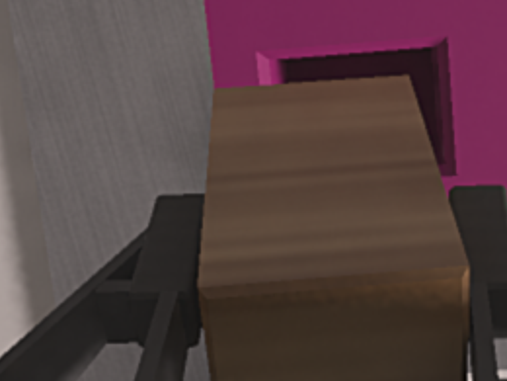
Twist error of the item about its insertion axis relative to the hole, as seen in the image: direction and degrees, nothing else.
clockwise 2°
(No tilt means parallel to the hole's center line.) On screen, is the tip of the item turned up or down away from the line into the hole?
up
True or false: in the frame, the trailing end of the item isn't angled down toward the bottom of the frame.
False
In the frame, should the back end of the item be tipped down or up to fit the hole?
up
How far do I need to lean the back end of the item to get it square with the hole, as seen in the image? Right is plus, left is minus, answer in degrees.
-6°
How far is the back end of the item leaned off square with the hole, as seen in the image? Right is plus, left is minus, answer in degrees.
6°
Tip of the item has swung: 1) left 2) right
1
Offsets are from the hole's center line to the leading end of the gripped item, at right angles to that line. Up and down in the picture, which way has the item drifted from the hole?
Up
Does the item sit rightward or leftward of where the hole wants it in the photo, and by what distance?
Leftward, 5.0 mm
